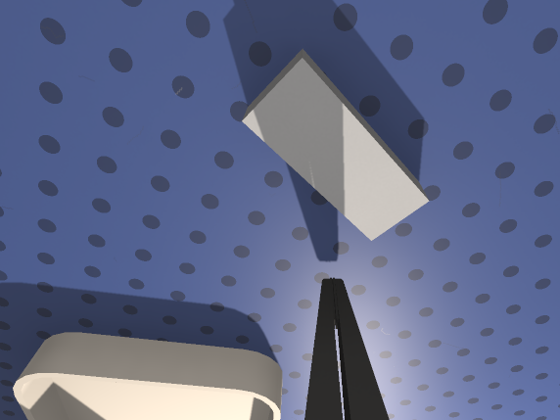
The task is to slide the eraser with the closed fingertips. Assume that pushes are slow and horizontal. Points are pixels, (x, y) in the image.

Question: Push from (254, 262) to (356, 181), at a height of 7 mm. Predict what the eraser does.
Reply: It slides, and turns counterclockwise by about 25° (seen from above).
